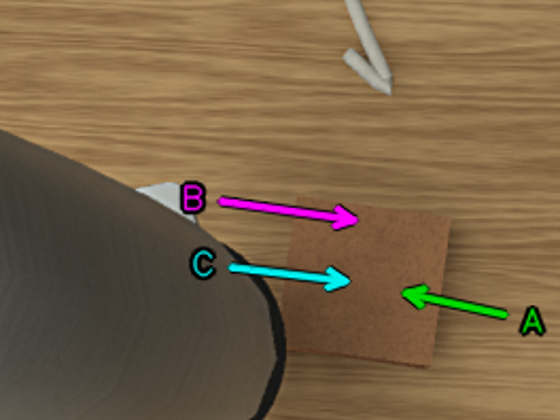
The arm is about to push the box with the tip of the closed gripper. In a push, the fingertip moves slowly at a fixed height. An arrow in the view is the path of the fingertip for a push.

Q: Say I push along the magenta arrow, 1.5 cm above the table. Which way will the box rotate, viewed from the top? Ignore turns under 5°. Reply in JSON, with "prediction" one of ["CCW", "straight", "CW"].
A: {"prediction": "CW"}
